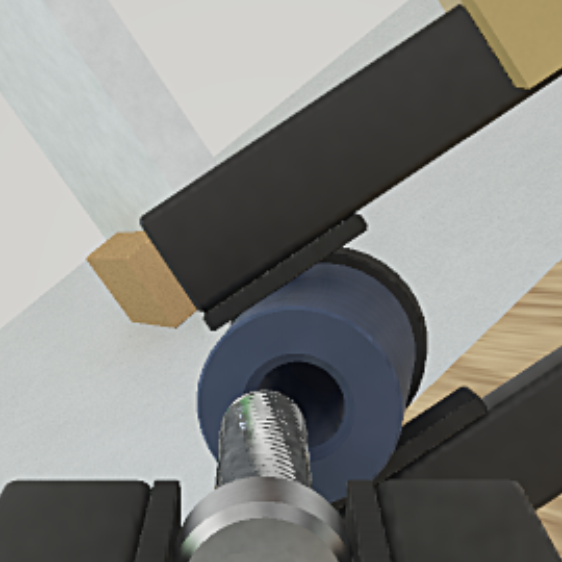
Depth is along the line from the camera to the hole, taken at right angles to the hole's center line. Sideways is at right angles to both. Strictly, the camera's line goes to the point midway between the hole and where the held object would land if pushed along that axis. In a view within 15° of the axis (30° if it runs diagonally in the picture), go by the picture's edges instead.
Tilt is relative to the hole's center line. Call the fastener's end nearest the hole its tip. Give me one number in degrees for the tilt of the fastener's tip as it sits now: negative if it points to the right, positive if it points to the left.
+9°
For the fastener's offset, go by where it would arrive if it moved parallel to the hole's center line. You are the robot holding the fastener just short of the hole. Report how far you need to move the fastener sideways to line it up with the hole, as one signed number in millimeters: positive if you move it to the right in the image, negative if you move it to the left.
+2 mm
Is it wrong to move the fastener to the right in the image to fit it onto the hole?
No
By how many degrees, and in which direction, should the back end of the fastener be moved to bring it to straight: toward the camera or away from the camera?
4°, away from the camera
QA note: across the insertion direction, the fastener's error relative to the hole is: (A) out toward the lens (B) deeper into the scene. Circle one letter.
B
